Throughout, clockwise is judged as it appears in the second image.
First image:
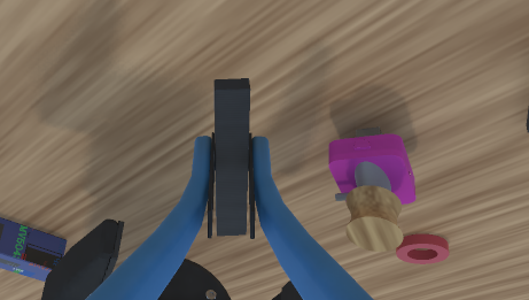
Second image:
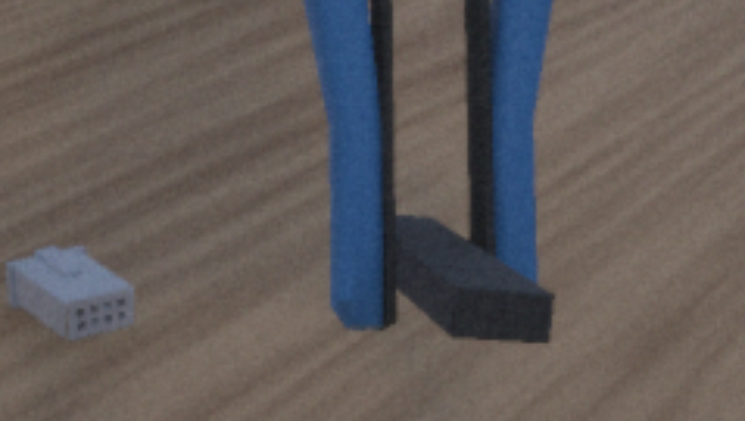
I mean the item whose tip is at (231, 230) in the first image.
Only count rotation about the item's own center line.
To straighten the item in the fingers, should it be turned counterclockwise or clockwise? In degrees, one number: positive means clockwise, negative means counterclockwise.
-4
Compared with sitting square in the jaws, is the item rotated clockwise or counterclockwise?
Clockwise
